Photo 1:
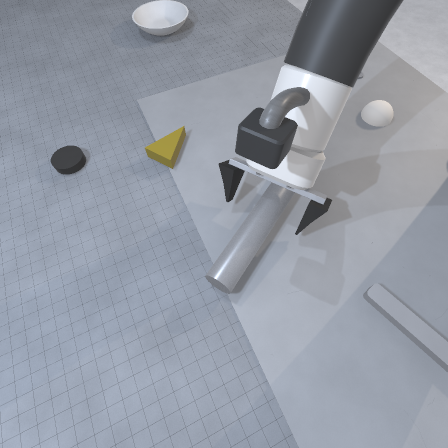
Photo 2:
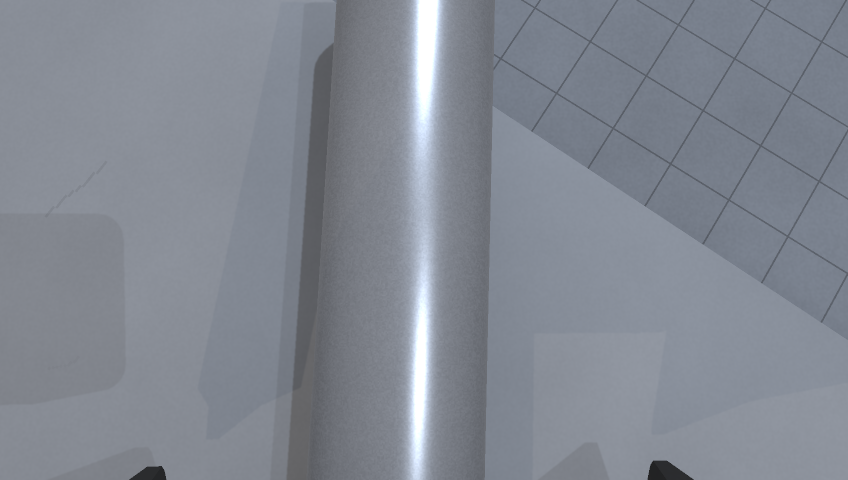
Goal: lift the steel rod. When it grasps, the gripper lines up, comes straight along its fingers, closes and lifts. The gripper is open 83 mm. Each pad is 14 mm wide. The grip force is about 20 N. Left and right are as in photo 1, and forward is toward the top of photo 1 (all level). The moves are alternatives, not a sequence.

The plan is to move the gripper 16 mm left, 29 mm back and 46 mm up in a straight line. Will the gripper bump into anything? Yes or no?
No

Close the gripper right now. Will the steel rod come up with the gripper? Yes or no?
Yes

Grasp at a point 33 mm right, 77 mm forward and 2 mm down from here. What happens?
It swings in the fingers, since they grip too far from its center of mass.

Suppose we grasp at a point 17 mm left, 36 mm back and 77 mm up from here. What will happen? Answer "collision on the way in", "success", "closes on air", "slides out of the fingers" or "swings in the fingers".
closes on air

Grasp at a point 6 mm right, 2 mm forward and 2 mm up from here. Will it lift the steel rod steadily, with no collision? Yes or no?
Yes

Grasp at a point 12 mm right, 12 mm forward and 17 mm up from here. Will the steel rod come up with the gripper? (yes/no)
no

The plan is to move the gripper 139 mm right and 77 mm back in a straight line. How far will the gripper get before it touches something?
About 30 mm

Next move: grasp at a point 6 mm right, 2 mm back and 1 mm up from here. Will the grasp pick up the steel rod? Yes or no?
Yes
